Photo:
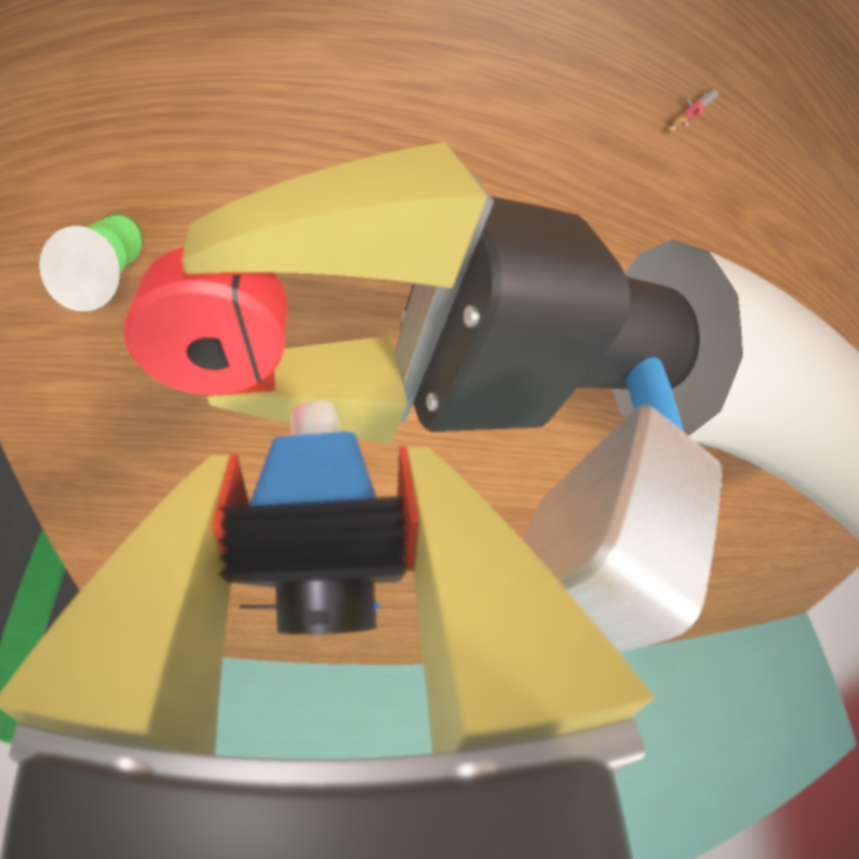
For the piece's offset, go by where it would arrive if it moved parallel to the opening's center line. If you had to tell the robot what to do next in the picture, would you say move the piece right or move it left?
I'd say move it left.
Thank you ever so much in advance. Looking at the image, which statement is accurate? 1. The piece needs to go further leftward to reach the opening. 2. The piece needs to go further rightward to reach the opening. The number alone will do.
1
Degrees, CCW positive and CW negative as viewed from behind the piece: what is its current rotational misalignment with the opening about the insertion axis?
4.1°
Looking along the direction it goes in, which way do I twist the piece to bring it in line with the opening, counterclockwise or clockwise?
Twist it 4.1° clockwise.
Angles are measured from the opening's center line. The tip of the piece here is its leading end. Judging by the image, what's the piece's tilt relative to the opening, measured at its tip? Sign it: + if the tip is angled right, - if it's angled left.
-3.1°
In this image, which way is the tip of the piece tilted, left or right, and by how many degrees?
Left, 3.1 degrees
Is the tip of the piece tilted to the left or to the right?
The tip is tilted to the left.
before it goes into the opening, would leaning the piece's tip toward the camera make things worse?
yes
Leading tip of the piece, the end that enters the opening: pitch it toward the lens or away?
Away
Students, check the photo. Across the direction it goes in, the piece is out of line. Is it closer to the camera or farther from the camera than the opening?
Closer
